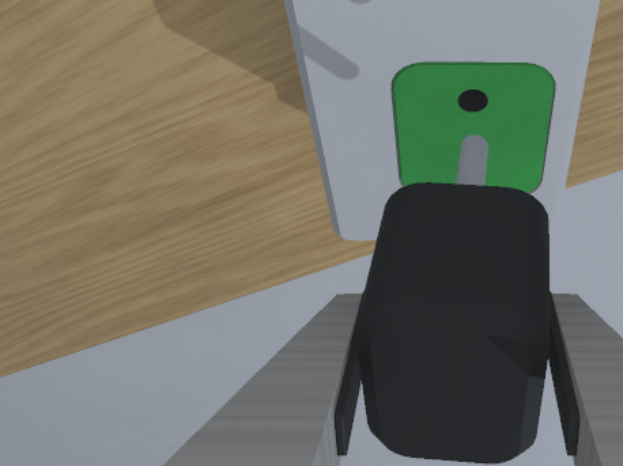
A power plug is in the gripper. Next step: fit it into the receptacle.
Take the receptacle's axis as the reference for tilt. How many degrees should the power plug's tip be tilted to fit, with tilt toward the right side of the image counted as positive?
-5°
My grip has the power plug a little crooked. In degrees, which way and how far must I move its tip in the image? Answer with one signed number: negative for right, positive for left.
5°
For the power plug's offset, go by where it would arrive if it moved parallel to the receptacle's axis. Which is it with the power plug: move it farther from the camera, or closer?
Move it farther from the camera, 6.5 mm.
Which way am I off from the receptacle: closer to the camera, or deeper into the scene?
Closer to the camera.
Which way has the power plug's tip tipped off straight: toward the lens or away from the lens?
Away from the lens, by 11°.
